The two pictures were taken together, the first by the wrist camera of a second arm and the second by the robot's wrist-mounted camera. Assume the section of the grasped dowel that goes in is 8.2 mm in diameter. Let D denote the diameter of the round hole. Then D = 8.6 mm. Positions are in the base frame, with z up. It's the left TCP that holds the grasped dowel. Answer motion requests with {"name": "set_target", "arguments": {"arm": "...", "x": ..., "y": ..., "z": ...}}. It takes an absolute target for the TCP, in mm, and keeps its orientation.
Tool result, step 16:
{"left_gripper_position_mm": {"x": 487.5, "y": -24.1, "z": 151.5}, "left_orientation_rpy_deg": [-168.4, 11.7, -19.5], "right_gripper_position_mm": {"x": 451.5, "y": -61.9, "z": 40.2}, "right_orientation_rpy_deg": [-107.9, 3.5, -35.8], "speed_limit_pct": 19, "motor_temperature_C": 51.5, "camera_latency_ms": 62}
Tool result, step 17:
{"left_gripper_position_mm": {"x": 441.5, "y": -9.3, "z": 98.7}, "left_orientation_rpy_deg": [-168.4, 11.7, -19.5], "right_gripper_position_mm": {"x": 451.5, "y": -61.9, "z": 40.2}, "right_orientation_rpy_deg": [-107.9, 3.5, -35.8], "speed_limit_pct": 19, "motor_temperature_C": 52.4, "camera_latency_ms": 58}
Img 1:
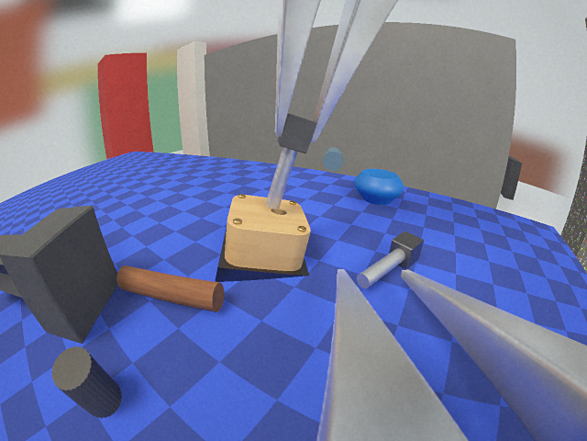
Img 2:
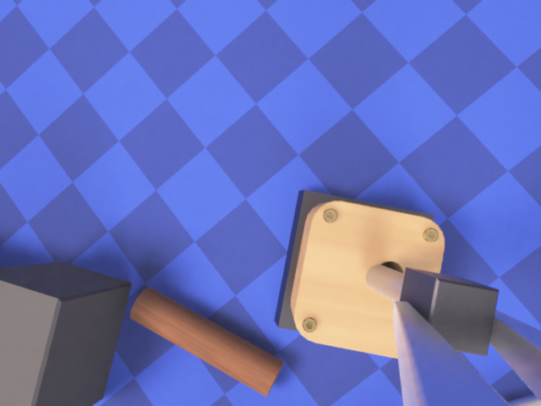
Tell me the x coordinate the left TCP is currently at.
441.5
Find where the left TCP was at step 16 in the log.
{"x": 487.5, "y": -24.1, "z": 151.5}
